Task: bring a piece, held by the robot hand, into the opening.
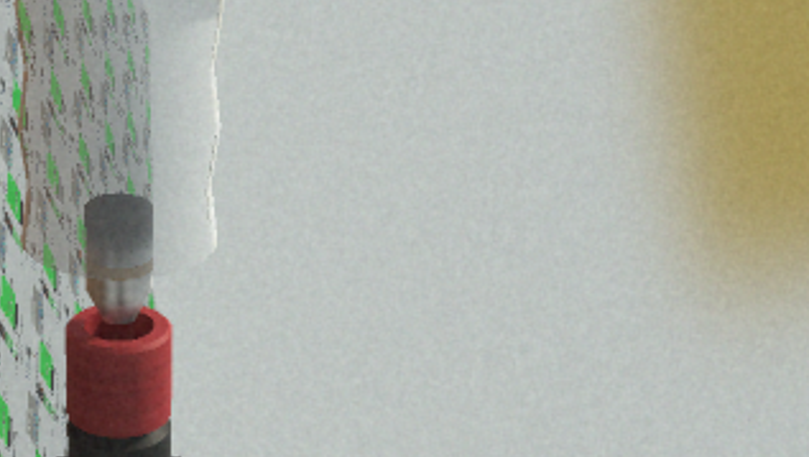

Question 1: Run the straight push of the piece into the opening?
Yes. It's lined up and straight, so guide it straight in.
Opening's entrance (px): (119,324)
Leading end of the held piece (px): (119,317)
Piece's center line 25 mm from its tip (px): (119,45)
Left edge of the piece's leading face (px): (102,317)
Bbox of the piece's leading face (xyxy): [102, 309, 135, 324]
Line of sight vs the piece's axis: 63.2 deg
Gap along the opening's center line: 1 mm
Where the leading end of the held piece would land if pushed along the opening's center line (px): (119,324)
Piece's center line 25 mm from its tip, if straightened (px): (119,45)
